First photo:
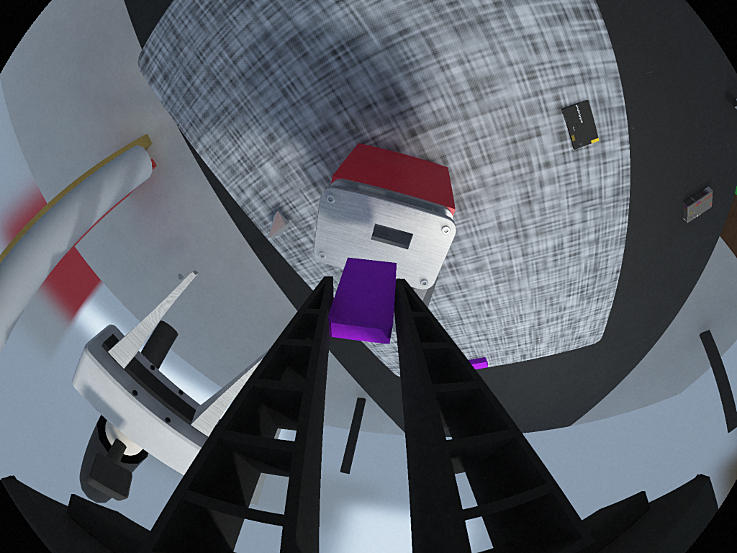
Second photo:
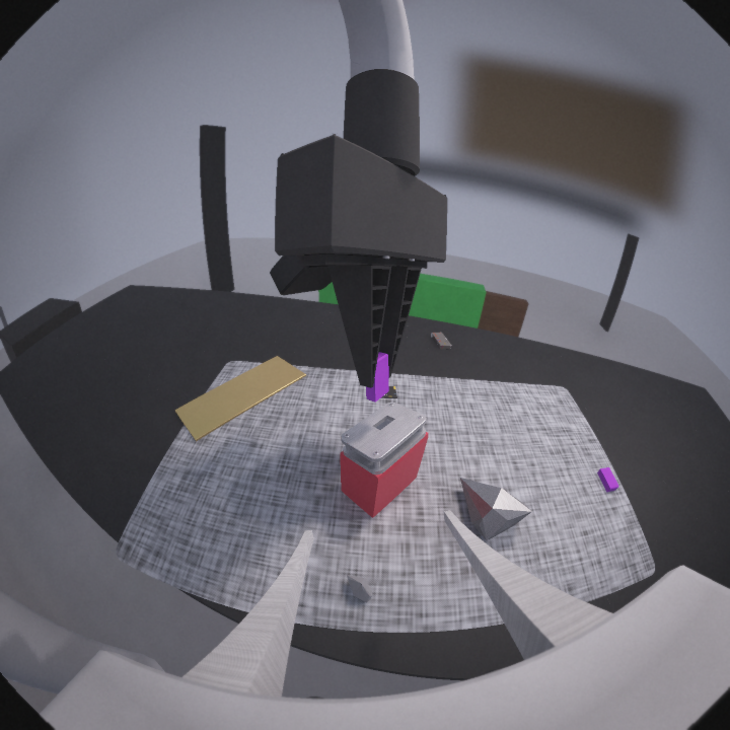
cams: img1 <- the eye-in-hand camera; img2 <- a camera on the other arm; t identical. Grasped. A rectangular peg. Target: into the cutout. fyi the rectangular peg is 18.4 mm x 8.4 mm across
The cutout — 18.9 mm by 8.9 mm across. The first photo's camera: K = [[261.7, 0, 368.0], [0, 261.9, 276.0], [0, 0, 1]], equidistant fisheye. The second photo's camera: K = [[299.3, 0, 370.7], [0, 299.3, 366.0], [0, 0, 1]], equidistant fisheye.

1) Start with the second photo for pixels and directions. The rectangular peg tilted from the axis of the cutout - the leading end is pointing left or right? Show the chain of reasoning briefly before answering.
Leading end at (377, 396)
20 mm back along its center line: (377, 373)
If it were straight, that would be at (376, 373)
The difference has a component of 1.1 px right
At about 1.36 px/mm, that's 1.1 / 1.36 = 0.8 mm
Its back end leans asin(0.8 / 20) = 2° that way, so its leading end points left
Answer: Left

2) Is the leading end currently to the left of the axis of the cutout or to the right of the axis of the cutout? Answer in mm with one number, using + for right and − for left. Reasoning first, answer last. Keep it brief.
Leading end at (377, 396), cutout at (384, 422)
Gap along the axis ≈ 29.4 mm
Pushed straight in, it lands at (380, 425)
Its miss has a component of 4.2 px left
Scale that way ≈ 1.21 px/mm
Offset = 4.2 / 1.21 = 3.5 mm
Answer: -3.5

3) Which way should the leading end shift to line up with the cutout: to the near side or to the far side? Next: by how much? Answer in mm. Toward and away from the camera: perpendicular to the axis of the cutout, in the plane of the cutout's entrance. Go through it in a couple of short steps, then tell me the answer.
The second photo: leading end at (377, 396), cutout at (384, 422)
The first photo: leading end at (371, 267), cutout at (391, 236)
Let g be the gap along the axis, d the offset away from the second photo's camera, and s the offset to the right in the second photo
s ≈ -3.5 mm
In the second photo it looks 20.5 mm out along the axis: 0.79 g + 0.62 d + 0.01 s = 20.5
In the first photo it looks 13.0 mm out along the axis: 0.44 g - 0.56 d + 0.7 s = 13.0
Solving: g = 29.5 mm, d = -4.4 mm
Answer: 4.4 mm to the far side

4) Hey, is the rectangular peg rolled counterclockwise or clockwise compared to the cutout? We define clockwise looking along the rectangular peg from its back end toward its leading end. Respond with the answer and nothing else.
Counterclockwise
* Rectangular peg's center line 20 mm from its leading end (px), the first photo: (365, 302)
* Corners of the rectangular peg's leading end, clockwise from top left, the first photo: (351, 258), (393, 263), (391, 276), (350, 271)
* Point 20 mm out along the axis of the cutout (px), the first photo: (388, 257)
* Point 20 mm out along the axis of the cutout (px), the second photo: (382, 402)
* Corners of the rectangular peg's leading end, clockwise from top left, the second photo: (368, 399), (380, 390), (386, 392), (375, 402)
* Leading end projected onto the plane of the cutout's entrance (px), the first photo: (380, 234)
